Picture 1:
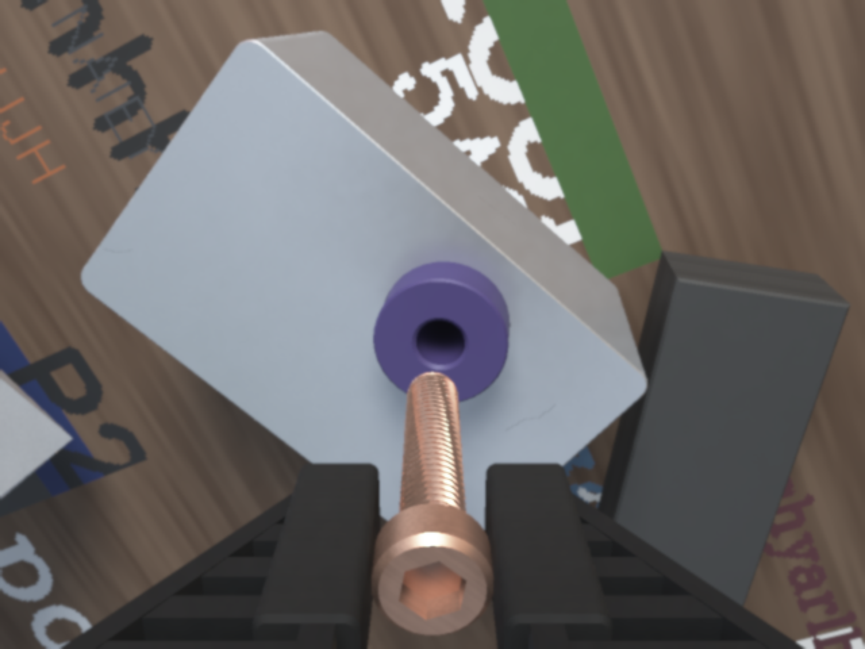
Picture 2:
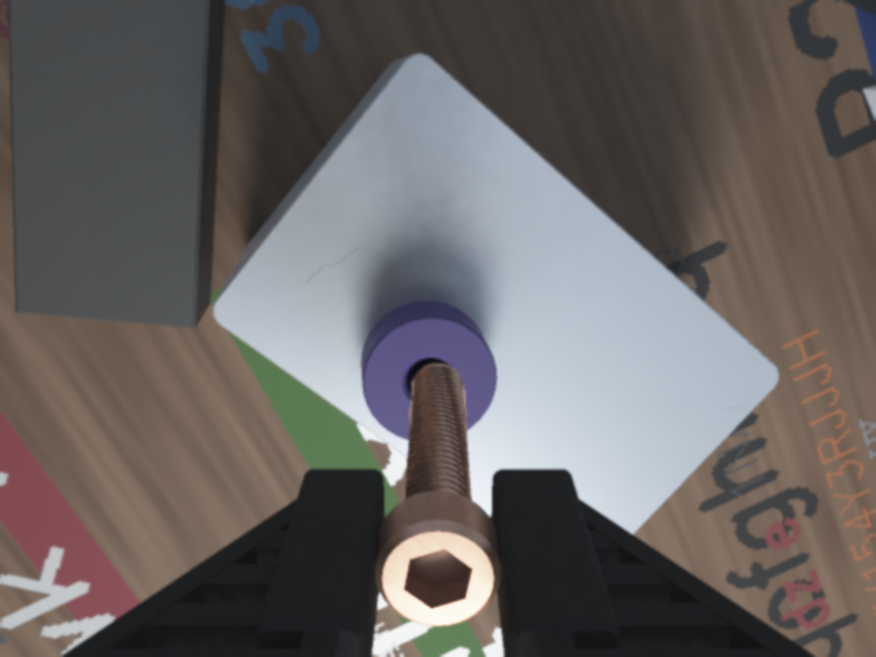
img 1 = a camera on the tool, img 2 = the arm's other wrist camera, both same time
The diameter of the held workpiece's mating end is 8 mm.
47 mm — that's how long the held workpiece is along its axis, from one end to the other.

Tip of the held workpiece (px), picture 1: (432, 394)
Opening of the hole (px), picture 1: (440, 344)
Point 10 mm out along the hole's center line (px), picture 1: (433, 369)
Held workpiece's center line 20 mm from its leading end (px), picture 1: (432, 458)
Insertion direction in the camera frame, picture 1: [0.11, -0.37, 0.92]
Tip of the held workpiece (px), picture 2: (437, 386)
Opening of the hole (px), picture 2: (430, 381)
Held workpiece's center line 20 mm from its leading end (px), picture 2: (437, 448)
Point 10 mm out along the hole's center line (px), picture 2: (436, 405)
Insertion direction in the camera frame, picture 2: [-0.11, -0.30, 0.95]
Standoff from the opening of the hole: 11.3 mm
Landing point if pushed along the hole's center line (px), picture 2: (430, 361)
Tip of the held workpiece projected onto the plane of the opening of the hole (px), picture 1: (439, 364)
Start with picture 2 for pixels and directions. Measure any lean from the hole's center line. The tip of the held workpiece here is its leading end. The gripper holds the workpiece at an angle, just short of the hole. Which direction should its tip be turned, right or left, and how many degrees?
Left, 7 degrees
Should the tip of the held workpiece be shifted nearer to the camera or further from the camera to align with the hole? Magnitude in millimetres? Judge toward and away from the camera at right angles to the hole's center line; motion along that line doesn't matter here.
3.5 mm further
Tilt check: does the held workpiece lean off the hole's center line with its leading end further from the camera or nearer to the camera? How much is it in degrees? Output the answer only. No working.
1° nearer
